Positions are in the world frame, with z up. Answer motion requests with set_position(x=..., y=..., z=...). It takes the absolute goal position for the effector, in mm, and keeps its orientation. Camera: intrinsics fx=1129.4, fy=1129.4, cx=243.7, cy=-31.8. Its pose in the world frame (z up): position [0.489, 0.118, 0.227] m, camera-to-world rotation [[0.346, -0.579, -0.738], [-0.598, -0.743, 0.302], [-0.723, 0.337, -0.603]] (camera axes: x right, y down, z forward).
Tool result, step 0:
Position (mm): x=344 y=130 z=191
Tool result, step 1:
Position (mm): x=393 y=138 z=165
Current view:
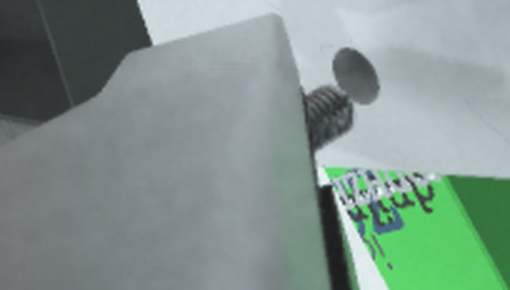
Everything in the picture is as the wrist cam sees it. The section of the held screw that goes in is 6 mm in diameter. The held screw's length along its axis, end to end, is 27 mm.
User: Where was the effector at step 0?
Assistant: x=344 y=130 z=191
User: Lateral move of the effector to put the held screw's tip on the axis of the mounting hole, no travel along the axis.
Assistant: set_position(x=392, y=140, z=165)
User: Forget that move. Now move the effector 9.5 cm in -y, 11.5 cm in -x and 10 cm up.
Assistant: set_position(x=278, y=43, z=265)
